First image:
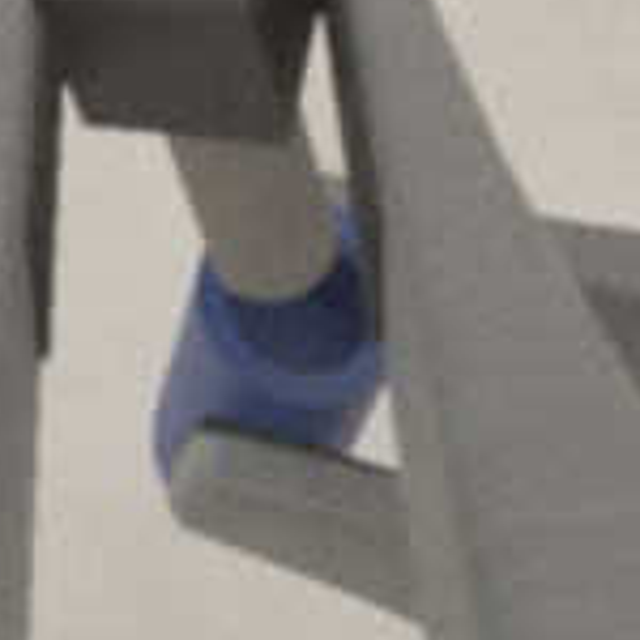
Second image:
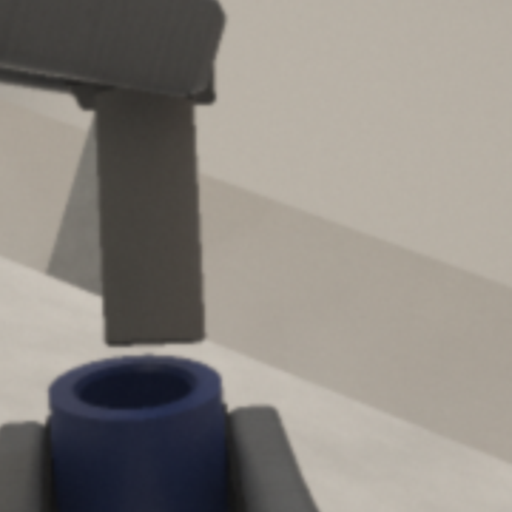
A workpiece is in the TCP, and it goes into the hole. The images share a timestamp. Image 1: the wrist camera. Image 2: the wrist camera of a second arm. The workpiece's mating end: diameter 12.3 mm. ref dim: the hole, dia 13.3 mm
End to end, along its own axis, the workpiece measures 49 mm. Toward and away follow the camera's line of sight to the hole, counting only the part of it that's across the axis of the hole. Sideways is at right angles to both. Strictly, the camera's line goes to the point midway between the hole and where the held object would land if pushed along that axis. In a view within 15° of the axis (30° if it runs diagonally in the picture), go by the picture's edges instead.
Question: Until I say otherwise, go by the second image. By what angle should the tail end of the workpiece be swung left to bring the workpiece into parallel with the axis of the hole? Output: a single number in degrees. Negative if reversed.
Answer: 1
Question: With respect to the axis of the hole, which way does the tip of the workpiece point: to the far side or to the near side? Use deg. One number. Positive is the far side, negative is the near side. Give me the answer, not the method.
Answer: -20
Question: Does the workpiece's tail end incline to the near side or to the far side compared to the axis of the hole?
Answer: Far side
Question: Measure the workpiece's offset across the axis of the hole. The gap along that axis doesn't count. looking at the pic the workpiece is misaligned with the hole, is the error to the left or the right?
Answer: to the right
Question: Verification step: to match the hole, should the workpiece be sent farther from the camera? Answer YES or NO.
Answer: NO
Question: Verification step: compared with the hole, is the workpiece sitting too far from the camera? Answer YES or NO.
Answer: YES
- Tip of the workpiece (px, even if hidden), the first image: (273, 244)
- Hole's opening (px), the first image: (303, 297)
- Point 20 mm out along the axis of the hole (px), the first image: (344, 194)
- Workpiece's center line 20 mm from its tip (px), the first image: (233, 122)
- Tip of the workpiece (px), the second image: (155, 345)
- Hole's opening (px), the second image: (134, 385)
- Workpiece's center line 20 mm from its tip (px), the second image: (147, 180)
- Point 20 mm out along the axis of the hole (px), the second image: (123, 221)
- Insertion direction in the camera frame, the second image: [0.06, 0.97, 0.25]
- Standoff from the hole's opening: 3.5 mm
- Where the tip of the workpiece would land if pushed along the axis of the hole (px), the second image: (156, 372)
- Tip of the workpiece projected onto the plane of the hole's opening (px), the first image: (267, 261)
